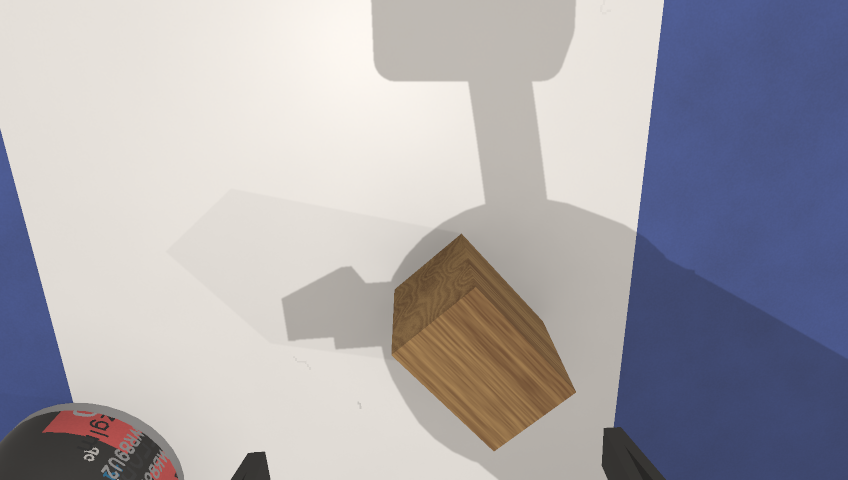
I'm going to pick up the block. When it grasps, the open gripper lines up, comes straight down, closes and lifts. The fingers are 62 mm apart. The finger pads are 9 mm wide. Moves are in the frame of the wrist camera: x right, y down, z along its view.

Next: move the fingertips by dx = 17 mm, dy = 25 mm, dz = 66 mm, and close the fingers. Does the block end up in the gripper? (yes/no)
no

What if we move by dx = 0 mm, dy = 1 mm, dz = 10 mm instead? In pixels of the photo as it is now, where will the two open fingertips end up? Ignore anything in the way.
(282, 453) and (587, 432)

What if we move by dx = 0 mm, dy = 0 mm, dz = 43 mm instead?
(313, 403) and (551, 387)

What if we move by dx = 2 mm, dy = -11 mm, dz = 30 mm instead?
(313, 372) and (573, 354)

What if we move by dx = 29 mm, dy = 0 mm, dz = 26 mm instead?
(427, 424) and (694, 405)

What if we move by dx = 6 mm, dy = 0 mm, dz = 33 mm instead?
(331, 415) and (585, 397)
